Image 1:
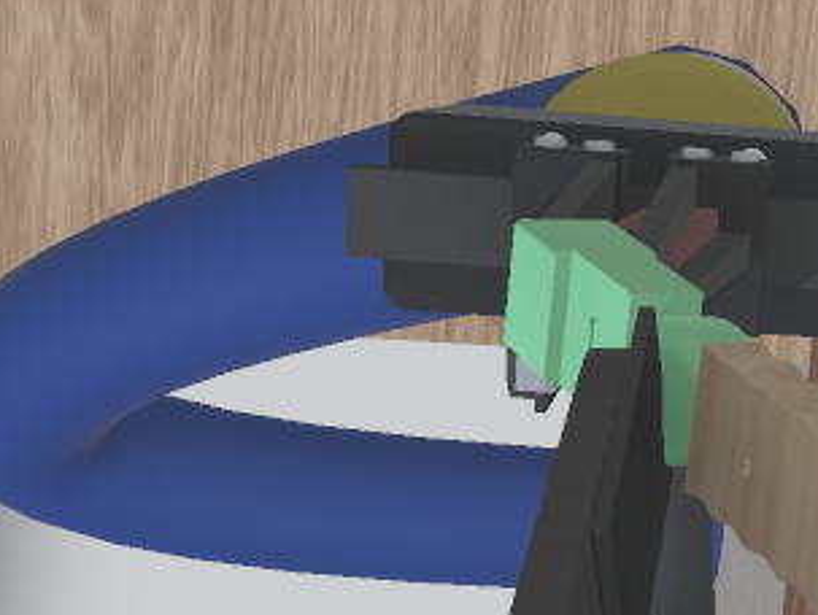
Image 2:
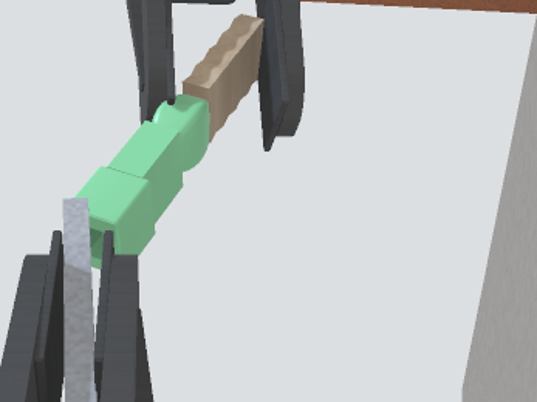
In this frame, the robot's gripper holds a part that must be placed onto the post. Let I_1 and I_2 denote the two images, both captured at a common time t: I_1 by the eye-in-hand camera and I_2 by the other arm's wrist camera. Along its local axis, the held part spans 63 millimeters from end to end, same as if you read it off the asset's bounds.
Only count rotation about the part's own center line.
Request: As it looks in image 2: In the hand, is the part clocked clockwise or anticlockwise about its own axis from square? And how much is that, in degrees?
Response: 10 degrees anticlockwise
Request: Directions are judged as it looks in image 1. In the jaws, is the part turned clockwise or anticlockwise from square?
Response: Clockwise
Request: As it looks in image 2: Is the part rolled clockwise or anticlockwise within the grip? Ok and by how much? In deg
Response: 10 degrees anticlockwise
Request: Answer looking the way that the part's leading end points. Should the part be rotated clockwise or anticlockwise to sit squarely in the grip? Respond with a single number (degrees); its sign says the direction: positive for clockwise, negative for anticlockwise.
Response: -10
